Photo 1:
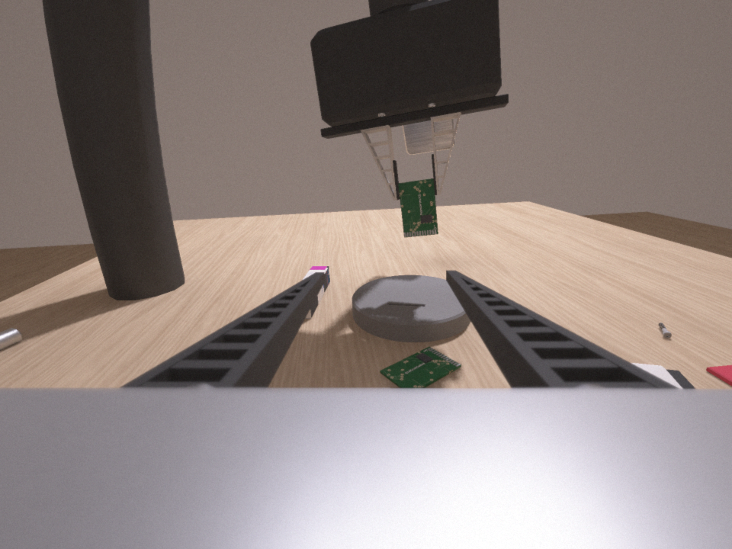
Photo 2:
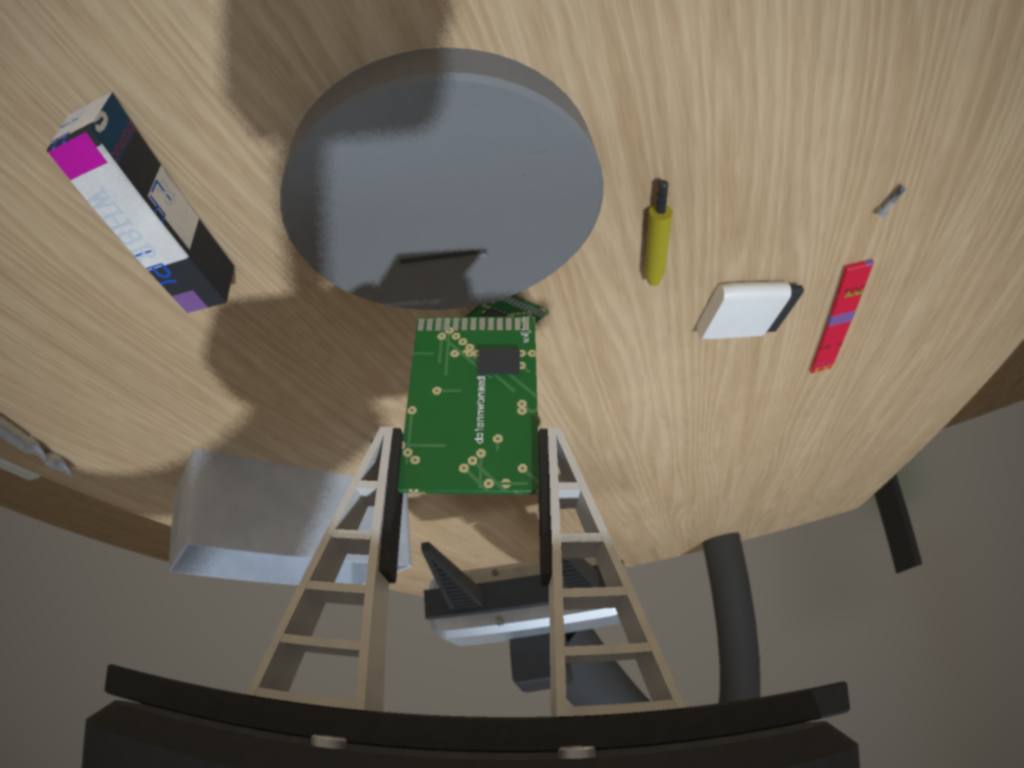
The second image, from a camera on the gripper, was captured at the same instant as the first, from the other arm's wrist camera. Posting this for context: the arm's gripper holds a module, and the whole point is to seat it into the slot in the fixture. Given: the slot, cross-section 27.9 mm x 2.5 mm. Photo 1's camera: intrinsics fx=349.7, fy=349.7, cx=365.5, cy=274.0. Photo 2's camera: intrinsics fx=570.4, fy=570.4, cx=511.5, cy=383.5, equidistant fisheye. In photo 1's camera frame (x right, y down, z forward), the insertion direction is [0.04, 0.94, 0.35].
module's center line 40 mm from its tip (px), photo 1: (416,184)
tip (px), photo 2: (476,318)
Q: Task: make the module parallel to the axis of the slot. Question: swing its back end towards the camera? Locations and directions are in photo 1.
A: yes
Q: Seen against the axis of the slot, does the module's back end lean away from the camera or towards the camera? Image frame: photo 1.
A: away
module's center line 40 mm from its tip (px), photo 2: (468,479)
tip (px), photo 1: (421,235)
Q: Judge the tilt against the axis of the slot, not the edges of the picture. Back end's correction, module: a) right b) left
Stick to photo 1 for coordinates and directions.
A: a
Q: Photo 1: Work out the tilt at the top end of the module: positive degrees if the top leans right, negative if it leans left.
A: -6°
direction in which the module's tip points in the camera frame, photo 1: [0.13, 0.96, 0.24]
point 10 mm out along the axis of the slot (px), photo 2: (443,281)
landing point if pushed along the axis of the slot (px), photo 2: (462,184)
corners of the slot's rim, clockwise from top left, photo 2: (398,260), (485,250), (485,255), (400,265)
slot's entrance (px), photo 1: (406,304)
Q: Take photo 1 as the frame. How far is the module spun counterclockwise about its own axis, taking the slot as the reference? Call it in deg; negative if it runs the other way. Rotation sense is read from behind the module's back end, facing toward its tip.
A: -2
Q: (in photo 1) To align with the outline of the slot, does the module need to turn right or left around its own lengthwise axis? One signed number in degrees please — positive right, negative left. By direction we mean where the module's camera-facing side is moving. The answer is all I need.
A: 2
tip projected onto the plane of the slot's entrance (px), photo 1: (420,289)
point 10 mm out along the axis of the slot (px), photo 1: (406,292)
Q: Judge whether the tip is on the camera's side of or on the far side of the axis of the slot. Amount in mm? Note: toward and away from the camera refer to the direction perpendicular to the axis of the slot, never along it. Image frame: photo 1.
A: far side, 30 mm
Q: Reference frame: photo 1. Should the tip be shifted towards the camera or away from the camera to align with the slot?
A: towards
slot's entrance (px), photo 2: (442,257)
